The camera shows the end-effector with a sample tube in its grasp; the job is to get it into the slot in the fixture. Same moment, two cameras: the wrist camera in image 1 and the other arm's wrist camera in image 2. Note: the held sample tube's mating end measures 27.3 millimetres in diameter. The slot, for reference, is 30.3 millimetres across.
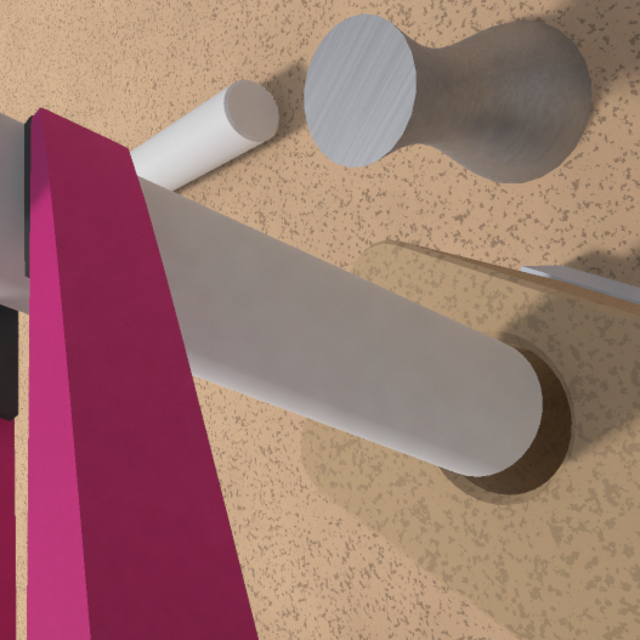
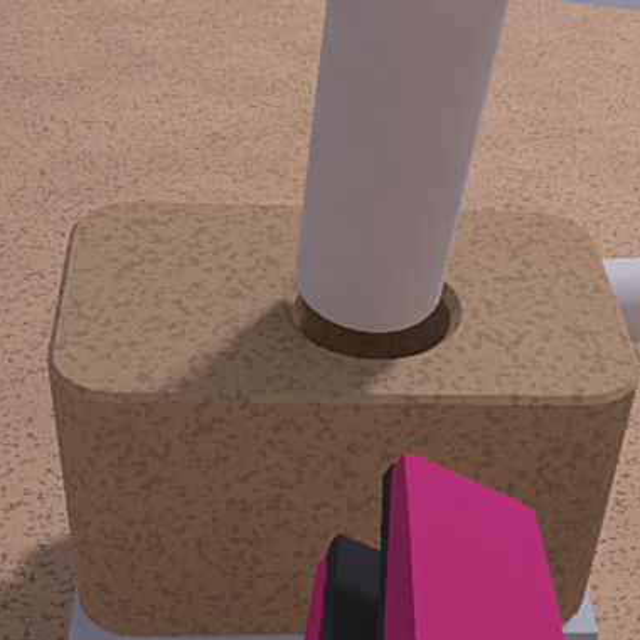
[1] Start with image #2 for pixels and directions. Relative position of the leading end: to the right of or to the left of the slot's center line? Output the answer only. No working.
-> left

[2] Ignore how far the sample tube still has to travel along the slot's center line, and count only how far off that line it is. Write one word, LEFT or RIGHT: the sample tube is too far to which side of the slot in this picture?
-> LEFT
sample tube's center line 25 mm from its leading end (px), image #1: [390, 370]
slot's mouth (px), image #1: [491, 415]

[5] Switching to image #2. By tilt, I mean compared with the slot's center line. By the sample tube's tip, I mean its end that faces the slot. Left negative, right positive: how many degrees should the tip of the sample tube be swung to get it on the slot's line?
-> 4°

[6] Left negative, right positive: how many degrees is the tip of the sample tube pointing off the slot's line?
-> -4°

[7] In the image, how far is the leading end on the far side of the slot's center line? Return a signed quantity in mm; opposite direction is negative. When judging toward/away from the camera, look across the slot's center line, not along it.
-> -2

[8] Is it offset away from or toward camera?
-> Toward
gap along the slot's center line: 6 mm
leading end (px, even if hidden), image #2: [367, 283]
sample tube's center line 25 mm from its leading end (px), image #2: [386, 176]
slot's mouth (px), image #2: [372, 305]

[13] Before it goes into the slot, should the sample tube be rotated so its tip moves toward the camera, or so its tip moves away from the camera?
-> It should be rotated so its tip moves toward the camera.

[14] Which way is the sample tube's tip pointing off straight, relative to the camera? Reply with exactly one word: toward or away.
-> away
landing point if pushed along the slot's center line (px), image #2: [365, 310]
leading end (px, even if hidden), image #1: [479, 407]
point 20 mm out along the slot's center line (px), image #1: [421, 405]
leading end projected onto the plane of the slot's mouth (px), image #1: [500, 410]

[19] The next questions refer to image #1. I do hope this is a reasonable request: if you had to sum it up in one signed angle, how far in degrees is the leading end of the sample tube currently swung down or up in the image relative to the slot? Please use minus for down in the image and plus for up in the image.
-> -10°

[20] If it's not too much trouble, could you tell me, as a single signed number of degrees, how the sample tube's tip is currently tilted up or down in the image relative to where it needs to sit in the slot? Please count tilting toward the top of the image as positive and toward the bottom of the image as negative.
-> -10°
